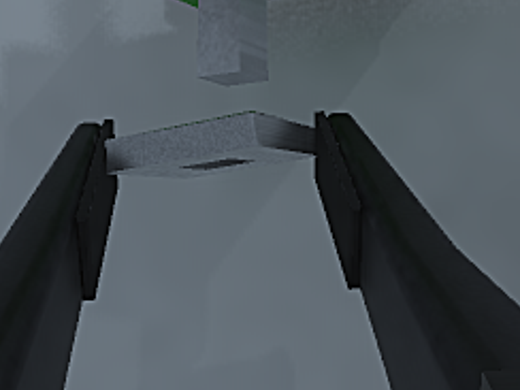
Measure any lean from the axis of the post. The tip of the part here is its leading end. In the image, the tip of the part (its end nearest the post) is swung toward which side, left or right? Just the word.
left

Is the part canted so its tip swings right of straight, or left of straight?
Left

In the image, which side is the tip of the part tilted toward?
Left

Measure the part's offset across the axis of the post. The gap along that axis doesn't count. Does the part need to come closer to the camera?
No.

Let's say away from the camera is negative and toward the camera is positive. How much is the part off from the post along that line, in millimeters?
+2.9 mm

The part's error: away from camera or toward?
Toward the camera.

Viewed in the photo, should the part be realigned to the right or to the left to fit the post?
Right

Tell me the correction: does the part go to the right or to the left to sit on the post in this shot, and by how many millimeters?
To the right, 3.4 millimeters
